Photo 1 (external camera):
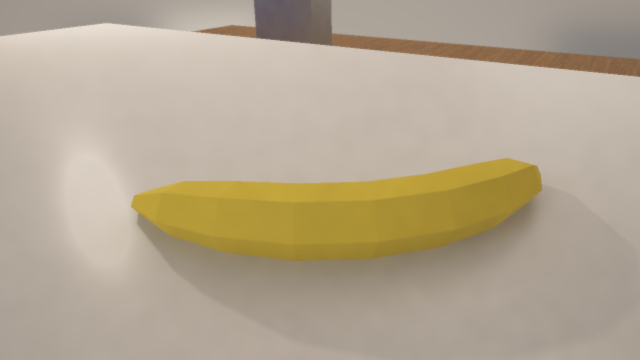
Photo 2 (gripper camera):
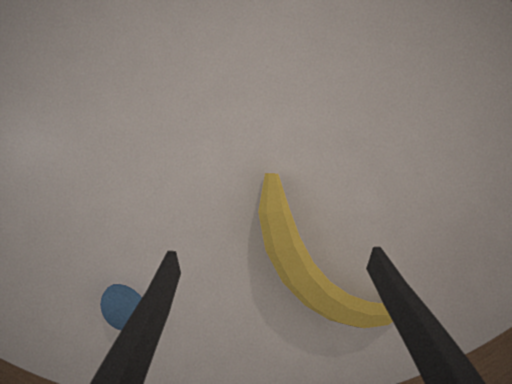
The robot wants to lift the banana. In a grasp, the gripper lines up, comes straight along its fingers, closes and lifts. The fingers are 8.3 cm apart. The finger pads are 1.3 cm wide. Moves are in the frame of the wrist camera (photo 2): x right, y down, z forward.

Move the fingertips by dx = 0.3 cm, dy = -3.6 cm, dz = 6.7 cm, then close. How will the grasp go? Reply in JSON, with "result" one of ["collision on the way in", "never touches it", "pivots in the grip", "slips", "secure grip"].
{"result": "slips"}

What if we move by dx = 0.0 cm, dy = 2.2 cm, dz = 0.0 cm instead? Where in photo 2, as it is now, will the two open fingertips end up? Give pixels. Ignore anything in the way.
(182, 308) and (364, 302)

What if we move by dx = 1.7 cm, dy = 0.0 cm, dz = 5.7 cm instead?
(231, 239) and (356, 236)

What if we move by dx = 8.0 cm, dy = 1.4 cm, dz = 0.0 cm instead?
(361, 290) and (481, 267)
